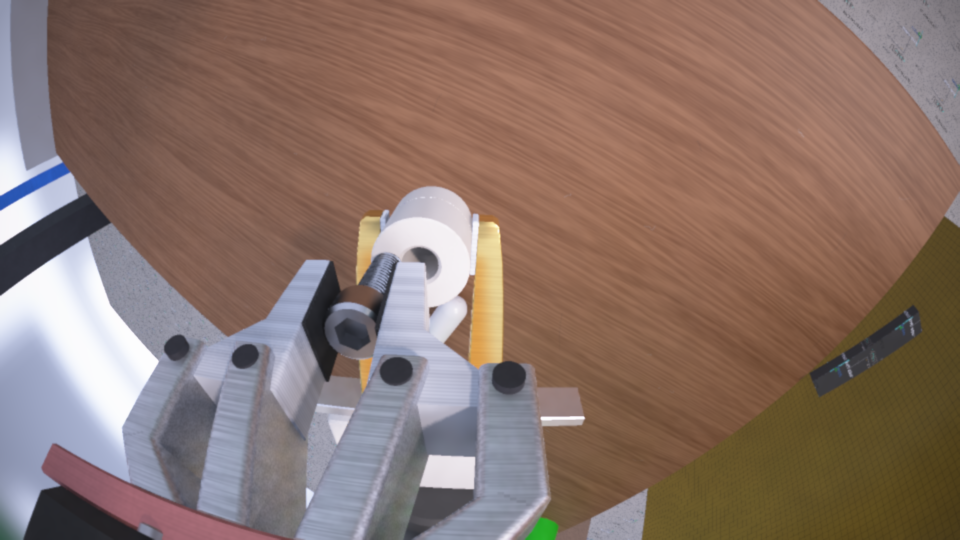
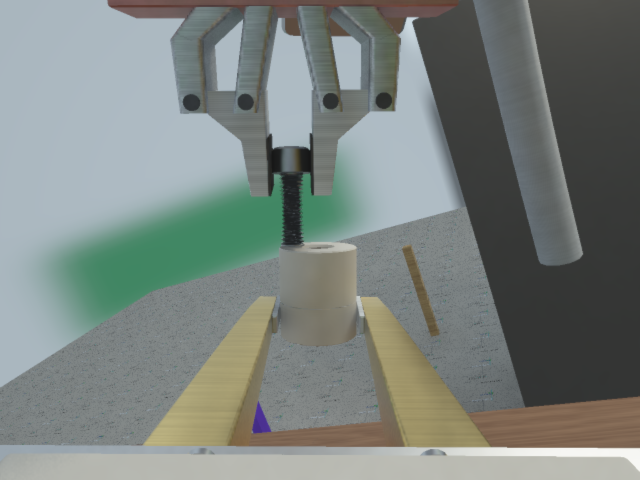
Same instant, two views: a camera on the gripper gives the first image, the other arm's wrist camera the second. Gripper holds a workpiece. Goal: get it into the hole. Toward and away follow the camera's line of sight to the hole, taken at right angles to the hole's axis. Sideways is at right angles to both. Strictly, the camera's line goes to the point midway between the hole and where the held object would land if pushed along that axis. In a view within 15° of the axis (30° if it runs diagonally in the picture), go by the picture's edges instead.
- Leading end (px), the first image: (387, 266)
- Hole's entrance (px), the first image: (419, 265)
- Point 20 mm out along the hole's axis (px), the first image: (406, 309)
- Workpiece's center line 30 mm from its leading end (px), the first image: (353, 331)
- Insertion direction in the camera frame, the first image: [0.00, -0.45, 0.89]
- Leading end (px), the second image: (292, 245)
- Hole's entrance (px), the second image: (317, 246)
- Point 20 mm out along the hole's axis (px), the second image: (316, 184)
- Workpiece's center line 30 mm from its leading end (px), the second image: (290, 151)
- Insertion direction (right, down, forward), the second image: [0.01, 0.99, 0.11]
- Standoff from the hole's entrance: 0.3 mm
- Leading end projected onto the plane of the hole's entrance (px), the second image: (292, 247)
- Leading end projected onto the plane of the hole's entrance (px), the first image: (388, 265)
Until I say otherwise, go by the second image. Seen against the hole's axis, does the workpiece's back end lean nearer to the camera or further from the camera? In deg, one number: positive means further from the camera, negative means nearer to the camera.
3
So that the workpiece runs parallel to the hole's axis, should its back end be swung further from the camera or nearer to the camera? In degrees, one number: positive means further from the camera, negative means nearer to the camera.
-3
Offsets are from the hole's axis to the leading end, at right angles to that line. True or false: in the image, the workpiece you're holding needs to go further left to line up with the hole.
False
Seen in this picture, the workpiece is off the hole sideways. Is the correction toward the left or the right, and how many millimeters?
Toward the right, 8.0 mm
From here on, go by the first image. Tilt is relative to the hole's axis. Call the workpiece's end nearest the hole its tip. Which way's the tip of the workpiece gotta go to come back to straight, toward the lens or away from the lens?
Toward
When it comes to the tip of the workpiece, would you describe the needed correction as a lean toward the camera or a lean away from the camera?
Toward
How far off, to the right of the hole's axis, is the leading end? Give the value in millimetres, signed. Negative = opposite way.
-7.3
